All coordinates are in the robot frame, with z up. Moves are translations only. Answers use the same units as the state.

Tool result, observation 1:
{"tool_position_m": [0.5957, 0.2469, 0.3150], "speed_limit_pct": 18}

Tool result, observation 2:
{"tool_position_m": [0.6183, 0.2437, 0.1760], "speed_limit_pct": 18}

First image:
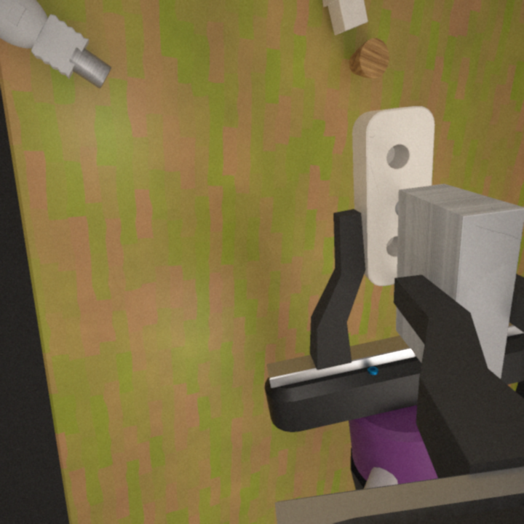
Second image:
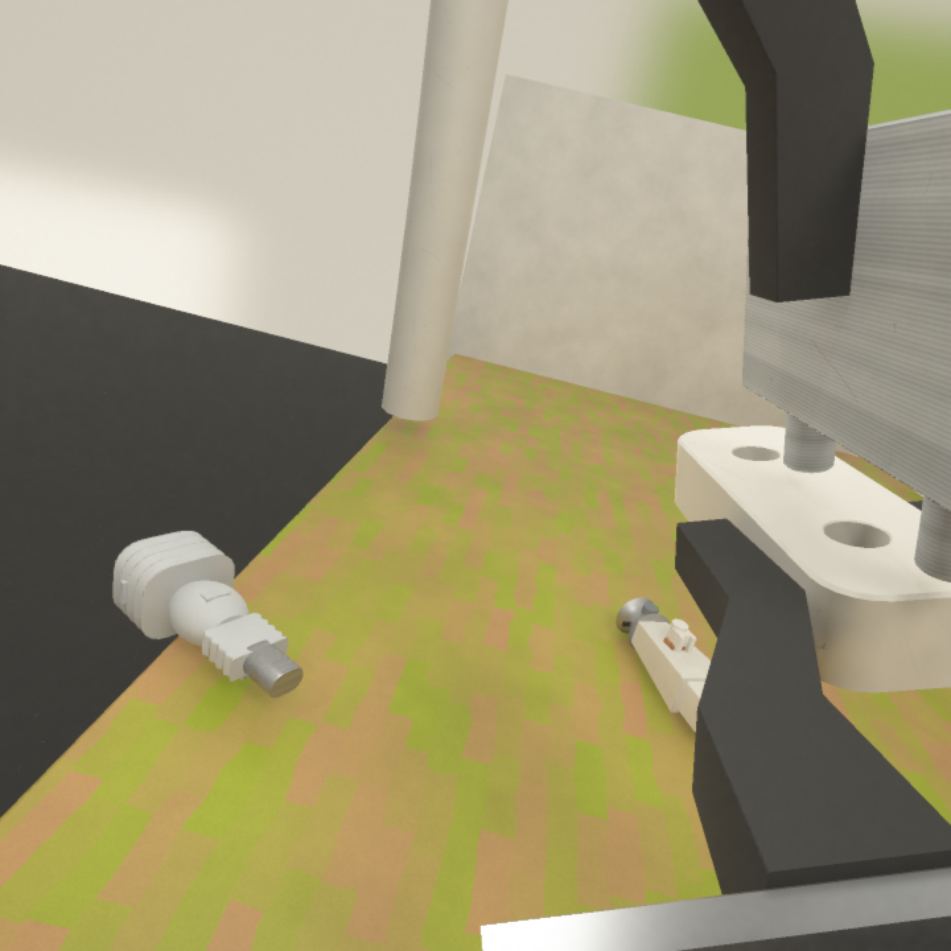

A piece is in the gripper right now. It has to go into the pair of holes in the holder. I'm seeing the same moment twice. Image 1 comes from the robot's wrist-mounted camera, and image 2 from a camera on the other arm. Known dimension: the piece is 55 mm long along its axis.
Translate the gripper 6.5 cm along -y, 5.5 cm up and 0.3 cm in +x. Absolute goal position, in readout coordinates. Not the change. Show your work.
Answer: Now at [0.6183, 0.2437, 0.1760]
Move by [0.0030, -0.0650, 0.0550]
x: 0.6183 + 0.0030 = 0.6213
y: 0.2437 - 0.0650 = 0.1787
z: 0.1760 + 0.0550 = 0.2310
So: [0.6213, 0.1787, 0.2310]
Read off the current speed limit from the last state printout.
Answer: 18%
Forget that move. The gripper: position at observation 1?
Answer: [0.5957, 0.2469, 0.3150]
